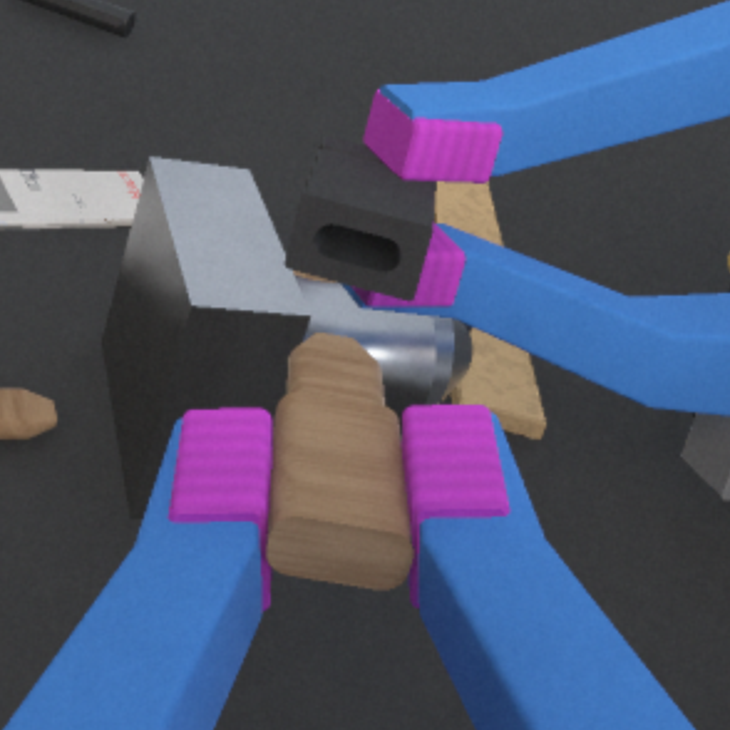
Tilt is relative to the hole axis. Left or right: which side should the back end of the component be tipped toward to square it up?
Left
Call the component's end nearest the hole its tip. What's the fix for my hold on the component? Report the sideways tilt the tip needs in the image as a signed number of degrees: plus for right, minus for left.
8°
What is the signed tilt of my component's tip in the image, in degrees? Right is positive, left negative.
-8°
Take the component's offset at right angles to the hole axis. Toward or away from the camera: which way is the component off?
Away from the camera
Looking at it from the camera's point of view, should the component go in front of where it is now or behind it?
front
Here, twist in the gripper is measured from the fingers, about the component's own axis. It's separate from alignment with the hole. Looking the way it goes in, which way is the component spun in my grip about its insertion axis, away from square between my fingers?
Clockwise
